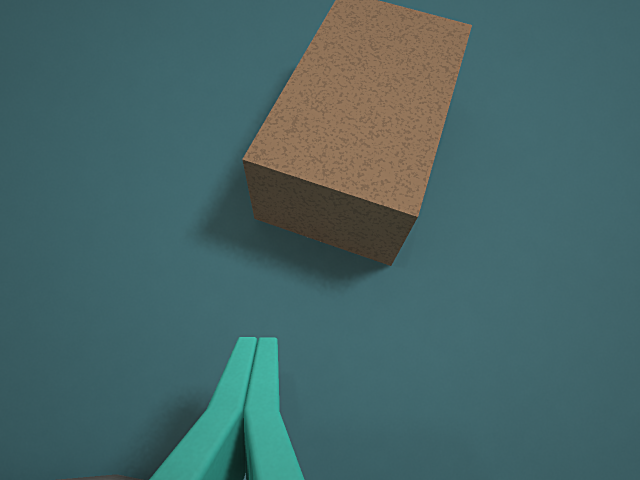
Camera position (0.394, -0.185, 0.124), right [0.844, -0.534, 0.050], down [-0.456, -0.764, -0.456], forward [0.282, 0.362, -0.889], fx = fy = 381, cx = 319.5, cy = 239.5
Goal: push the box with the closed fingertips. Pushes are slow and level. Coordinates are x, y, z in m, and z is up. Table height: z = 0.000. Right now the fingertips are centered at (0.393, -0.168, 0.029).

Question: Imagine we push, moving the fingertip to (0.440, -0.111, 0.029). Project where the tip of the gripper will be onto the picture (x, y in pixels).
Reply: (306, 135)

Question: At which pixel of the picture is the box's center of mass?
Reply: (364, 120)

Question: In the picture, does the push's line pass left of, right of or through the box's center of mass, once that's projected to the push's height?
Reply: Left of it

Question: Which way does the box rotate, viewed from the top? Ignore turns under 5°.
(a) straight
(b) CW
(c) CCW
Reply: b

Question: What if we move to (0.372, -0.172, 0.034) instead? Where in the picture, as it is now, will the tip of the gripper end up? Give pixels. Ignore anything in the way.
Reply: (178, 439)

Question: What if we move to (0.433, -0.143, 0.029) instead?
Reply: (342, 216)

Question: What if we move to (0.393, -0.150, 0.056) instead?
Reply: (202, 267)

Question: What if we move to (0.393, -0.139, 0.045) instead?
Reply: (191, 246)
